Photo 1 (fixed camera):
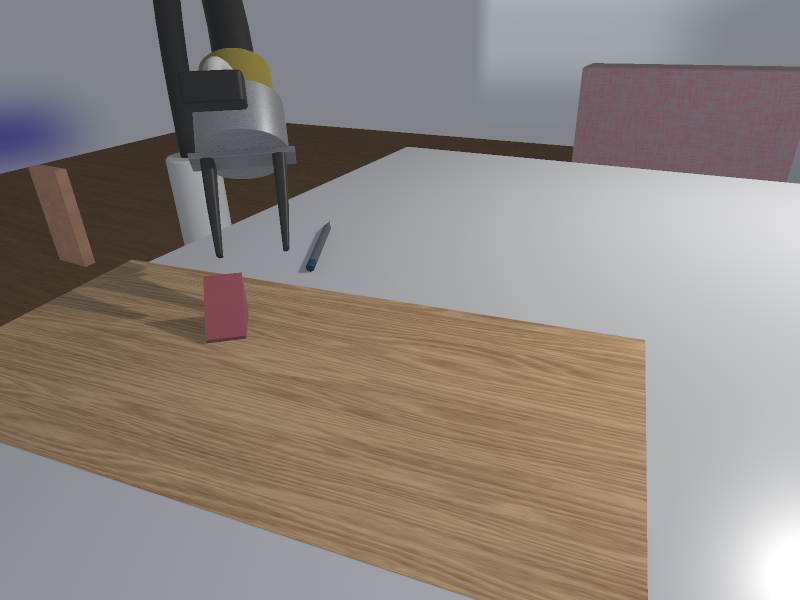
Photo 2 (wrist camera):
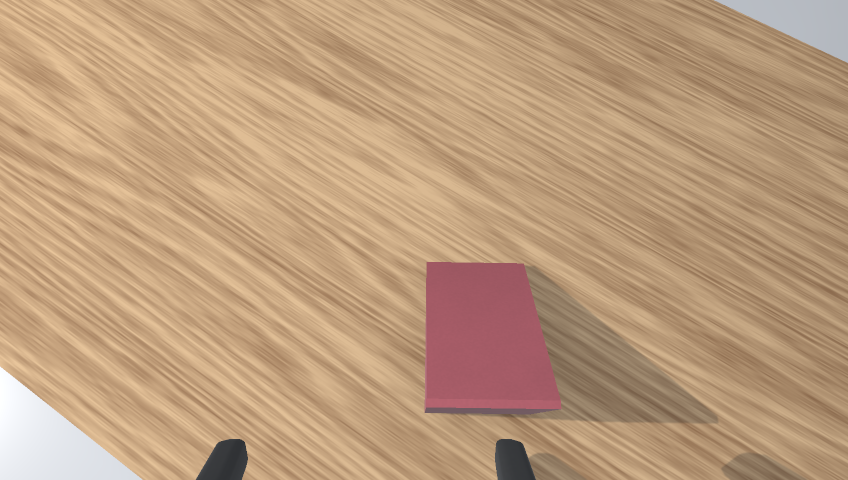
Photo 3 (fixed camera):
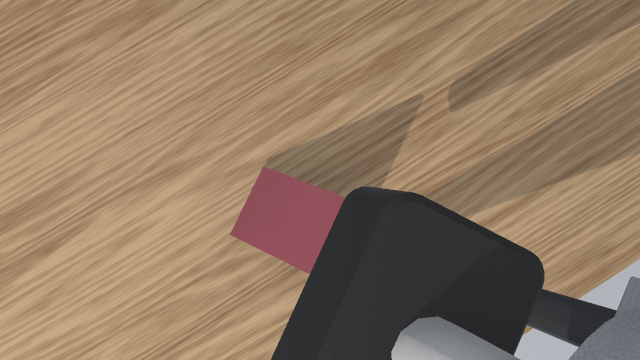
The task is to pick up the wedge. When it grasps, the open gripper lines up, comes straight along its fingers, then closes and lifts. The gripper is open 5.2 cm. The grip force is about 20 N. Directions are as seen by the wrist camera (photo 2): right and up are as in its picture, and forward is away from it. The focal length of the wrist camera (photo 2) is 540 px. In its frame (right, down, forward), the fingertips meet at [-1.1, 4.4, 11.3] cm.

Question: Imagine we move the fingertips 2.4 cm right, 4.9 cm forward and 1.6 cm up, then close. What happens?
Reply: It's held firmly, and lifts cleanly.

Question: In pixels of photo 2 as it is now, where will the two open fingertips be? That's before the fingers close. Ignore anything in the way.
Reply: [382, 335] and [555, 335]

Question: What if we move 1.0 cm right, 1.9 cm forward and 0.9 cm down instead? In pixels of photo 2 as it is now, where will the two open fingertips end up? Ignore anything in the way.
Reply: [311, 456] and [524, 456]

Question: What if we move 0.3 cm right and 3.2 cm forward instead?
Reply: [297, 403] and [490, 403]

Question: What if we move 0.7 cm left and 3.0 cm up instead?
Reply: [213, 305] and [462, 305]

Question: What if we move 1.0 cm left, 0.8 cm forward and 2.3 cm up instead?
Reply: [212, 332] and [444, 333]

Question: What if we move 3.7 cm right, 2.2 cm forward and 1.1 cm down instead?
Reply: [424, 460] and [632, 460]
